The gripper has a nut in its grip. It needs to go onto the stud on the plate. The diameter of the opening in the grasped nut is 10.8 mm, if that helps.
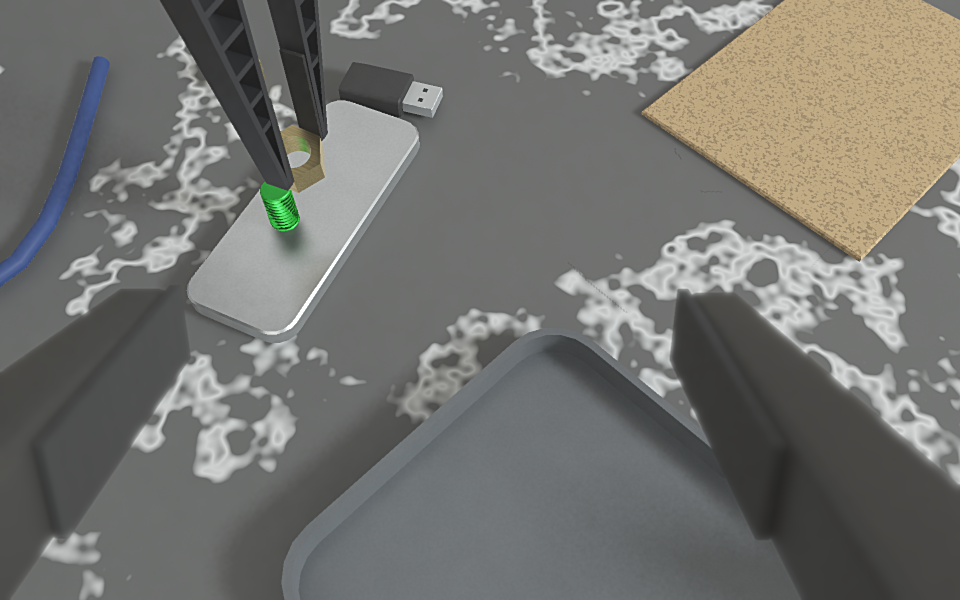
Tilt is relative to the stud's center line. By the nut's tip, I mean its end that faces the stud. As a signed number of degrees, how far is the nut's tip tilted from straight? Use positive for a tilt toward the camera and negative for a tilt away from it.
-11°
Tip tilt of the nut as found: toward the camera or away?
As found, the tip is tilted 11° away from the camera.
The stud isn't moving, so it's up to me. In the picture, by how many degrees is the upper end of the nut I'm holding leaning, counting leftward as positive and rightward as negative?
3°
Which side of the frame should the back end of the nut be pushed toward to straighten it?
Right
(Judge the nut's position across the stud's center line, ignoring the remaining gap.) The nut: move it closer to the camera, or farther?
Farther
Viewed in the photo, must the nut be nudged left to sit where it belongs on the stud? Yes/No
Yes
